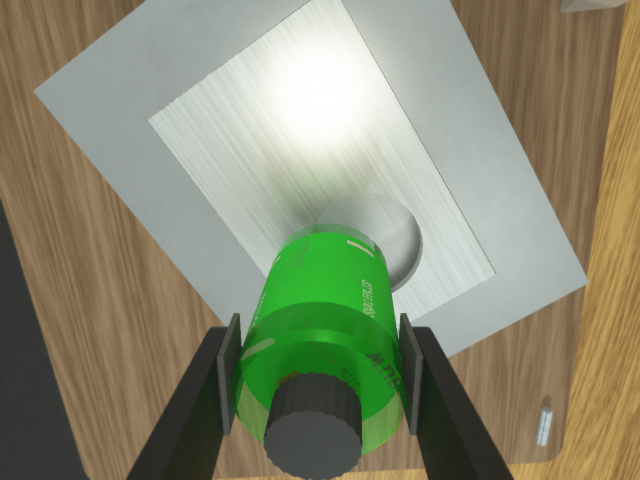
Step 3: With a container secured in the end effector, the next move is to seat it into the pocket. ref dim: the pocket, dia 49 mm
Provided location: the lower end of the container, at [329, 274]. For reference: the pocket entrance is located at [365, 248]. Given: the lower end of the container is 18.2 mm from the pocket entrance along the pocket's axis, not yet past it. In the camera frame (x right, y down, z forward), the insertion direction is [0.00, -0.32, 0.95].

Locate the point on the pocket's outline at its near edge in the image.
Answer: [357, 193]
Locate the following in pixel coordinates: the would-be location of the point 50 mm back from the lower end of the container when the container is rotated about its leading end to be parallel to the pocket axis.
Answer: [333, 343]
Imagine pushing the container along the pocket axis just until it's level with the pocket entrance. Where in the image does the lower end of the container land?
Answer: [329, 257]
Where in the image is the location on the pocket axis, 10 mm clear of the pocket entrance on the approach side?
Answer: [368, 256]
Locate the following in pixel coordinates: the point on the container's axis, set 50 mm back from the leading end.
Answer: [321, 360]
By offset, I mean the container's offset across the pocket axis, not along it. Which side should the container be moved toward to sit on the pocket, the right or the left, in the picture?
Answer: right
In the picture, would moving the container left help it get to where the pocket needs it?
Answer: No
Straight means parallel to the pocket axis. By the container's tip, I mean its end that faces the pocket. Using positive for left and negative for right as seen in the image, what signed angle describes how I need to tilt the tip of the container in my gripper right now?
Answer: 5°
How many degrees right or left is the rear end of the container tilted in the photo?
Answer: 5° left.
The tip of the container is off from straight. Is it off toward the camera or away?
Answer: toward
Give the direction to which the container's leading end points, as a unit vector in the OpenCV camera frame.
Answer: [0.07, -0.43, 0.90]
